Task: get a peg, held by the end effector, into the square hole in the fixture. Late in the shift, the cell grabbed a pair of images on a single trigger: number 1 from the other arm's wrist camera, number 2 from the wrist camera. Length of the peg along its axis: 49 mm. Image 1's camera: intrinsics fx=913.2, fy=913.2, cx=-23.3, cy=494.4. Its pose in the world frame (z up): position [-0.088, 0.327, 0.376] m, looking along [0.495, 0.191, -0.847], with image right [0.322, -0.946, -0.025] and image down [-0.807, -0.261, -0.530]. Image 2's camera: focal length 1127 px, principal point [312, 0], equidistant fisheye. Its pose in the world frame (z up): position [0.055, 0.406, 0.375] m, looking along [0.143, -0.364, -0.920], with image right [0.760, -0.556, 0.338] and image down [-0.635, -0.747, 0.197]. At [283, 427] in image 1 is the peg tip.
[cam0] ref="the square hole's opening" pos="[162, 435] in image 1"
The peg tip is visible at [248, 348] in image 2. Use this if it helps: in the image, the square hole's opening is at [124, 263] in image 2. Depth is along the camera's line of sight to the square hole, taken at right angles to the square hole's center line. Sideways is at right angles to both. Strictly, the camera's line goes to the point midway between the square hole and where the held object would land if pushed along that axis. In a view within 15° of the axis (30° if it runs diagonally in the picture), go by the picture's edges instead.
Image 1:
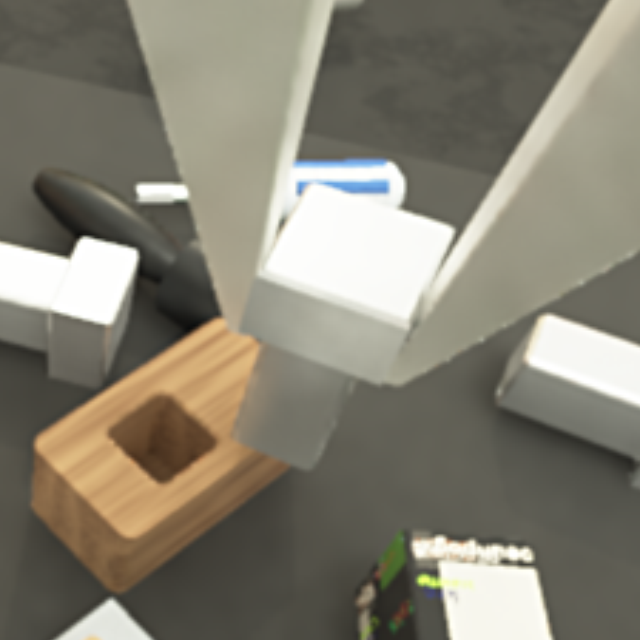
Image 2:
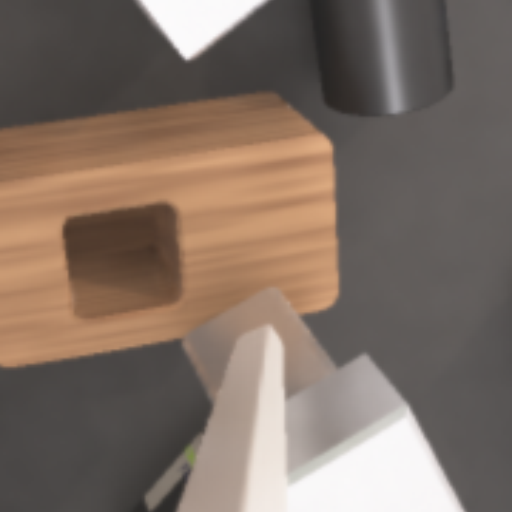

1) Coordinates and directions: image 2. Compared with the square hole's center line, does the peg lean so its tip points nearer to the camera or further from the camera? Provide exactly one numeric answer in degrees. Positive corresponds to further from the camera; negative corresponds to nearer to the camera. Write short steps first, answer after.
If it were straight, the peg would be seen about 33° from end-on
It's seen about 33° from end-on
Its rear end leans 33 - 33 = 0°
=> 0
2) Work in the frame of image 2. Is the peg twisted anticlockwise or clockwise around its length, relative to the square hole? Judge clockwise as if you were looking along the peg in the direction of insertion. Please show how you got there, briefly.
Across its tip, its midline runs from [207, 371] to [290, 324]
Matched to the square hole, that would run from [202, 357] to [294, 339]
So it's rolled about 22° anticlockwise
=> anticlockwise
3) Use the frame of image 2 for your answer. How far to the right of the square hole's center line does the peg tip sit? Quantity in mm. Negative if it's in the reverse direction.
10.8
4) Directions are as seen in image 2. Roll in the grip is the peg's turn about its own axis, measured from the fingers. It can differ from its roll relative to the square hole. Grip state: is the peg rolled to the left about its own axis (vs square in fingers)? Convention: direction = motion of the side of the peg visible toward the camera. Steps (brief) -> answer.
Across its tip, its midline runs from [207, 371] to [290, 324]
Square in the fingers, that would run from [209, 374] to [288, 322]
So it's rolled about 4° to the right
=> no
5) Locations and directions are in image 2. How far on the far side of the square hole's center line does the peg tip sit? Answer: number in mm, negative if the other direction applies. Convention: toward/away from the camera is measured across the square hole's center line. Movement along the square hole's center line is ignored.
21.1
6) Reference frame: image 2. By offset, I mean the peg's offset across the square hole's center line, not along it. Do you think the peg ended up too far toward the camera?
No
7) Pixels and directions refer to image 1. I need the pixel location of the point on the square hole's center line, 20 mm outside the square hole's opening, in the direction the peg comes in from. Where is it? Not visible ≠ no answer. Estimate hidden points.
[177, 375]
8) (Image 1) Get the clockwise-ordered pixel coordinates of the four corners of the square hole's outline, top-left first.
[102, 430], [163, 389], [222, 441], [160, 485]
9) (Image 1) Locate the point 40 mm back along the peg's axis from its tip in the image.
[341, 286]
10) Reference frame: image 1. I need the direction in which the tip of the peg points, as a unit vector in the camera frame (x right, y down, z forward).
[0.04, 0.53, 0.85]
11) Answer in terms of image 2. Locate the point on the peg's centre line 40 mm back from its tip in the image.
[336, 487]
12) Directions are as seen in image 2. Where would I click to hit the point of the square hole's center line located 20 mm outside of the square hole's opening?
[151, 322]
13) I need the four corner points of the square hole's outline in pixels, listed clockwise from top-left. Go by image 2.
[61, 220], [175, 202], [185, 304], [75, 323]
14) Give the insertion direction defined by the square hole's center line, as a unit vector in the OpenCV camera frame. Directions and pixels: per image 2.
[-0.34, -0.20, 0.92]
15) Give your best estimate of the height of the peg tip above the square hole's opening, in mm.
5.2 mm
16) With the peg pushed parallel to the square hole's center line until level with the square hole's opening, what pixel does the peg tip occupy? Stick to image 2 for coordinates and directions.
[239, 333]
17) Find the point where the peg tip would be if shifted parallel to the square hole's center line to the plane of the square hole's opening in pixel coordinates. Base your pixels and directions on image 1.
[276, 442]
